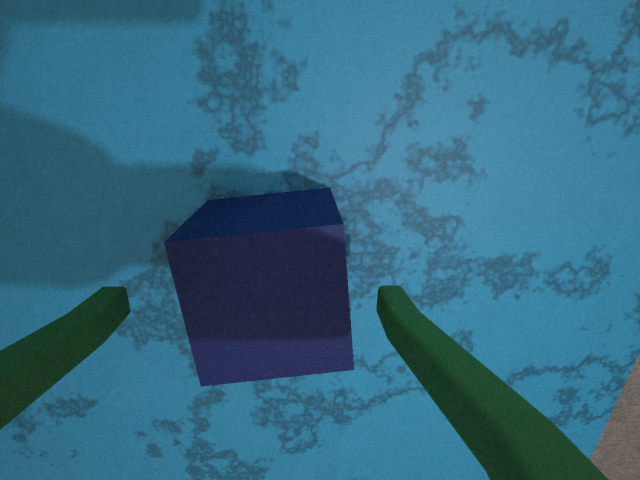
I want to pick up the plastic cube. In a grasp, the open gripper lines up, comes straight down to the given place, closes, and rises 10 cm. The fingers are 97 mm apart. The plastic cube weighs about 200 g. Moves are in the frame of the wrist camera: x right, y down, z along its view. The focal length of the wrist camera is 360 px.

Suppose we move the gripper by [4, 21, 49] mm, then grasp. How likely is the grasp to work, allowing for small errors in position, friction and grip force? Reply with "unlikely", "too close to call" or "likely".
unlikely

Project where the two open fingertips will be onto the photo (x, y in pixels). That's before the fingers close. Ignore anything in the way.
[185, 325] and [369, 323]

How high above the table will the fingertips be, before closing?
12 mm

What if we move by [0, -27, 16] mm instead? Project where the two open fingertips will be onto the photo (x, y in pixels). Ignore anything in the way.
[148, 231] and [371, 232]

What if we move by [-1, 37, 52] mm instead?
[177, 353] and [359, 351]

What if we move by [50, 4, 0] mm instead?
[259, 312] and [502, 310]

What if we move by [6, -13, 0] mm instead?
[143, 266] and [391, 266]
